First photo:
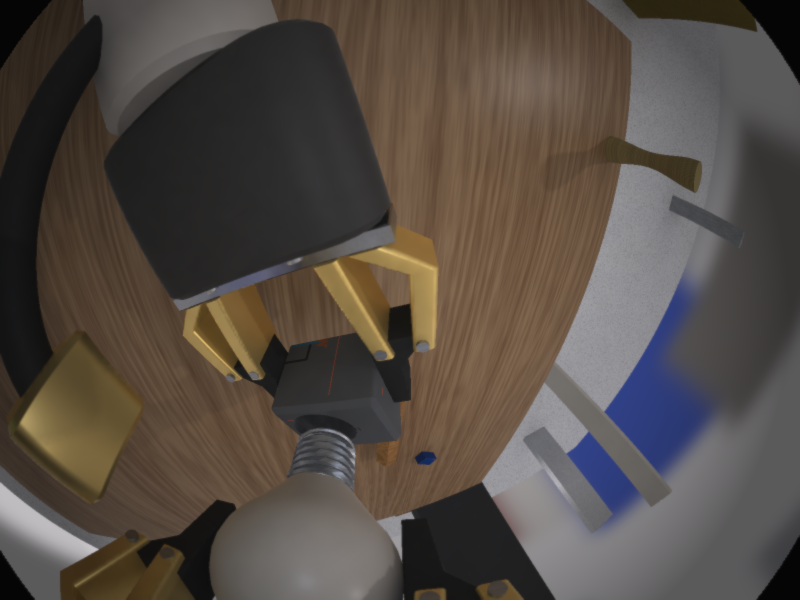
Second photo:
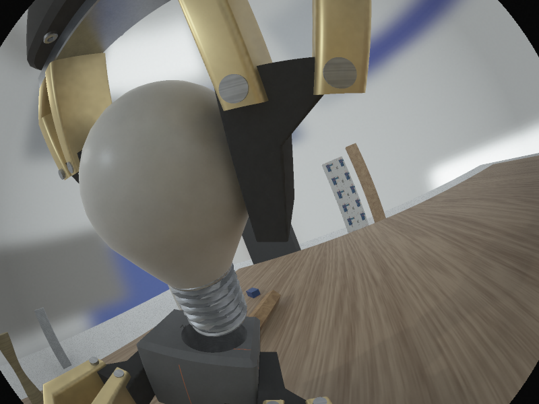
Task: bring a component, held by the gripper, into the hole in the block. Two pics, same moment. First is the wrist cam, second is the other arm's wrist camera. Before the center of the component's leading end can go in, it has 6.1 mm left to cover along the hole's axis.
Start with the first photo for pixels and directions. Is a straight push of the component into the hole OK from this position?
Not yet. Swing the component's tail end 2° right and 23° farther from the camera, pivoting on its leading end. Move the component 2 mm left and 6 mm closer to the camera. Then slide it straight in.
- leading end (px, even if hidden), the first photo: (326, 447)
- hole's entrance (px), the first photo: (324, 429)
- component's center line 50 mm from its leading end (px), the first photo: (310, 550)
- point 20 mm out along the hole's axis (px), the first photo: (318, 473)
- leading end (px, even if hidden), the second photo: (218, 314)
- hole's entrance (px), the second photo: (214, 333)
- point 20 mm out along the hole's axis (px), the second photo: (210, 289)
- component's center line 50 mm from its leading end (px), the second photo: (176, 201)
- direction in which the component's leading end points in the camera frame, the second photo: [0.17, 0.94, 0.29]
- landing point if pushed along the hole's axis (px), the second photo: (220, 326)
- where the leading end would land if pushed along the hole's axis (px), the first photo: (328, 435)
